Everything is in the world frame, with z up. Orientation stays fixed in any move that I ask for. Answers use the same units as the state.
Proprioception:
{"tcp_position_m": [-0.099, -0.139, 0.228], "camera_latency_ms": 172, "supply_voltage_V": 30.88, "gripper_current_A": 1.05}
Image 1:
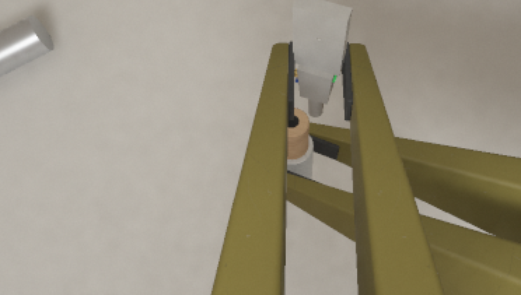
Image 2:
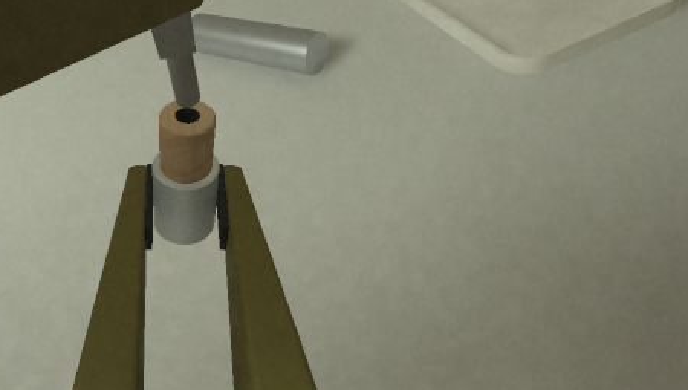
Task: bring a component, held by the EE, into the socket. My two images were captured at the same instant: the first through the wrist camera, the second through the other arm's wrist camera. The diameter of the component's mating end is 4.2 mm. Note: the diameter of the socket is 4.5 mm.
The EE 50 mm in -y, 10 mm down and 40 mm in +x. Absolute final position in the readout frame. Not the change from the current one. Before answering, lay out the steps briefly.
Now at [-0.099, -0.139, 0.228]
Move by [0.040, -0.050, -0.010]
x: -0.099 + 0.040 = -0.059
y: -0.139 - 0.050 = -0.189
z: 0.228 - 0.010 = 0.218
So: [-0.059, -0.189, 0.218]
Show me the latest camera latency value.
172 ms
